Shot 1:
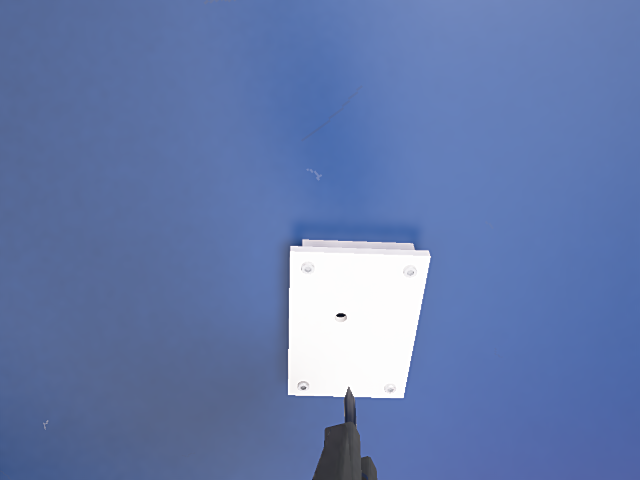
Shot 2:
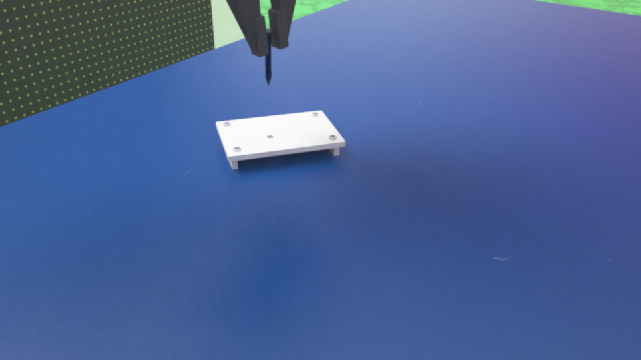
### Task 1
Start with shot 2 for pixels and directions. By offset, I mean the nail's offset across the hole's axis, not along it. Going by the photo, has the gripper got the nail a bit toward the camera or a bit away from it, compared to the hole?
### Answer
A bit away from the camera, 1.1 mm.
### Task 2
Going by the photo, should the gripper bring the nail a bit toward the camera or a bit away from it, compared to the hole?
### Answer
A bit toward the camera, 1.1 mm.
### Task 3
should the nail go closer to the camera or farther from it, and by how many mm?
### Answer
closer to the camera, 1.1 mm
